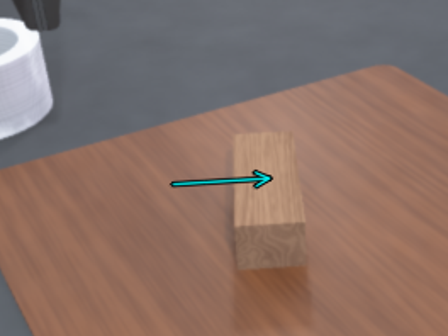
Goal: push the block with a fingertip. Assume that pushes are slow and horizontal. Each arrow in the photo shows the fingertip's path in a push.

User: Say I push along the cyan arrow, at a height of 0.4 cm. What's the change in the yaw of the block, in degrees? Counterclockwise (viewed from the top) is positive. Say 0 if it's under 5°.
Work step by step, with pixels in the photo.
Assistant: The push goes from (173, 184) to (269, 178).
In the photo, it goes mostly right.
The center of mass is at (267, 195). Projected to the push's height, it's at (268, 209).
The push's line passes above the center of mass.
Pushing right, above the center of mass, turns it clockwise.
Answer: -29
